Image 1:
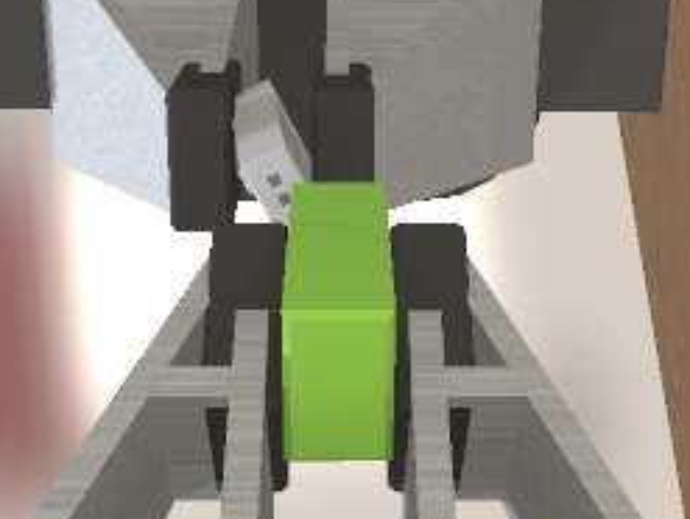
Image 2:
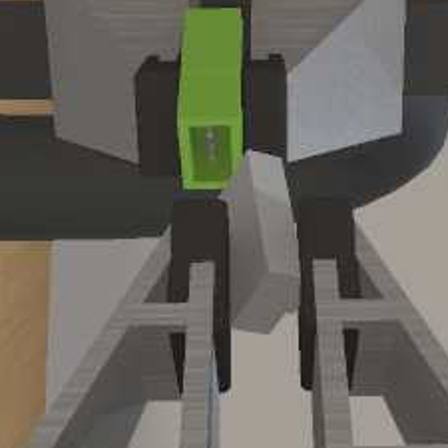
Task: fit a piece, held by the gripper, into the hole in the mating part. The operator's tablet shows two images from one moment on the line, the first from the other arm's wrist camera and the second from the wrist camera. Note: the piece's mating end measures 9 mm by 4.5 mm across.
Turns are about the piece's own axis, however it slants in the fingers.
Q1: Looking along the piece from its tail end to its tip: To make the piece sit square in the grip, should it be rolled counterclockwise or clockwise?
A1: counterclockwise

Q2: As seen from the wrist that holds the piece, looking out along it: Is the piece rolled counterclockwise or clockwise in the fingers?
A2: clockwise
